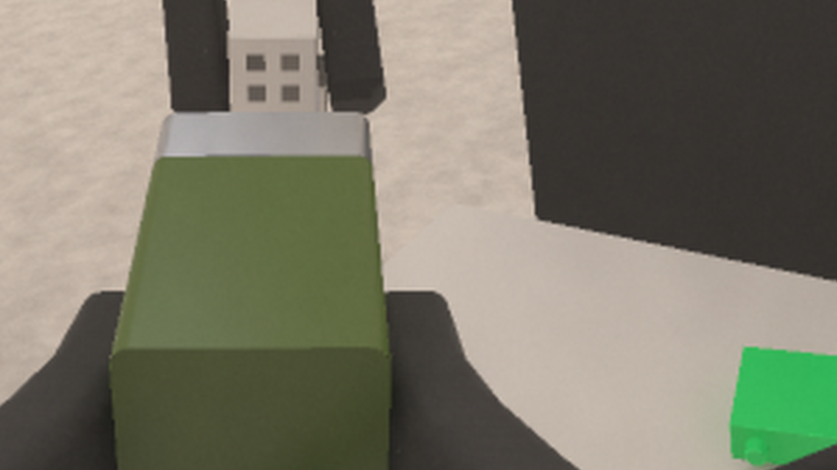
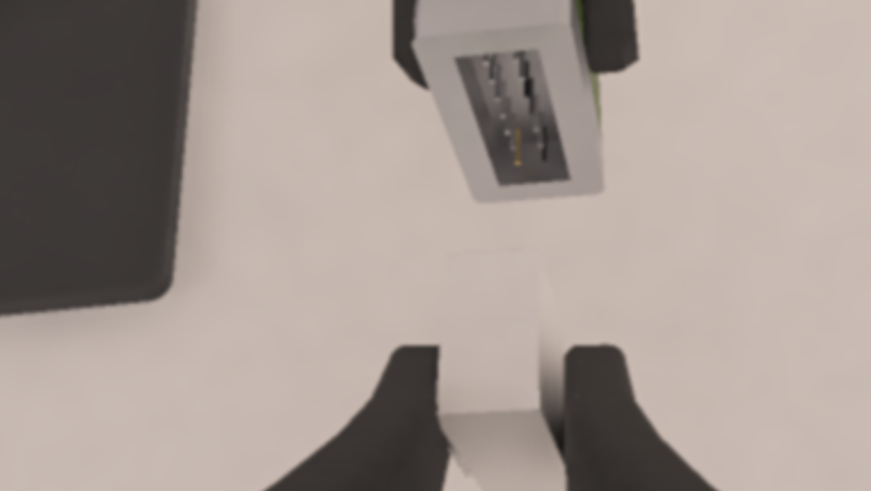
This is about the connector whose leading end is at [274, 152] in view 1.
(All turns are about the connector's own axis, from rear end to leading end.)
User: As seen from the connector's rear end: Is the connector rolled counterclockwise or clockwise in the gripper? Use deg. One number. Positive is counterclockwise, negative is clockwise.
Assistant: 8.3
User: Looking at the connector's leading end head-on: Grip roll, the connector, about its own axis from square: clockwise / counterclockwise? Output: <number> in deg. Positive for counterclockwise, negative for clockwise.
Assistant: -8.3
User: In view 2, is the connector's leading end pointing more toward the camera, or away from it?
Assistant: away
